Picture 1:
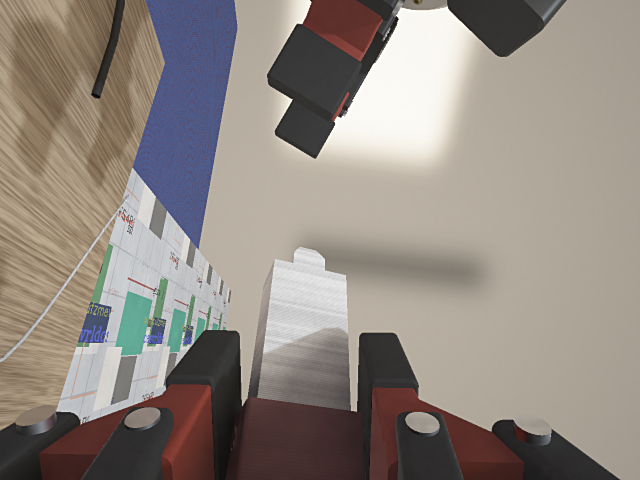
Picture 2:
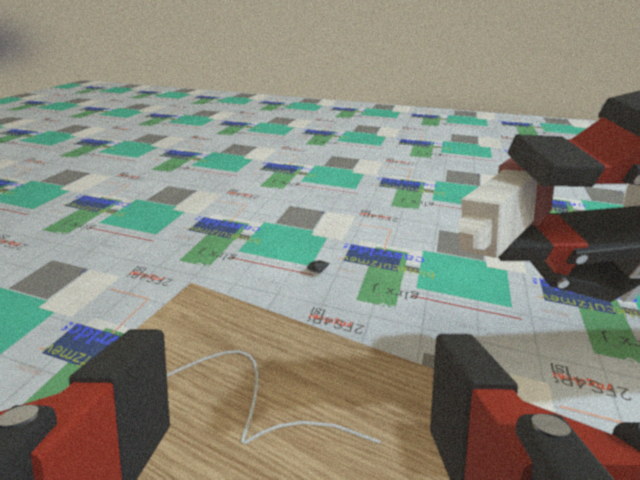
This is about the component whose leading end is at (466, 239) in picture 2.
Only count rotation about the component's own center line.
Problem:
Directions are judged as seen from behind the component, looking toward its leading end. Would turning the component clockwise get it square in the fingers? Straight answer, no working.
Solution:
No

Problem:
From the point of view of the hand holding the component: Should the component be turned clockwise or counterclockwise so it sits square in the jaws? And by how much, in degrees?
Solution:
20 deg counterclockwise

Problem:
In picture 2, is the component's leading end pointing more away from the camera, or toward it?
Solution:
Toward

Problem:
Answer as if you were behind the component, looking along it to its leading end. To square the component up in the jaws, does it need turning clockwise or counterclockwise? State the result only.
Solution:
Counterclockwise
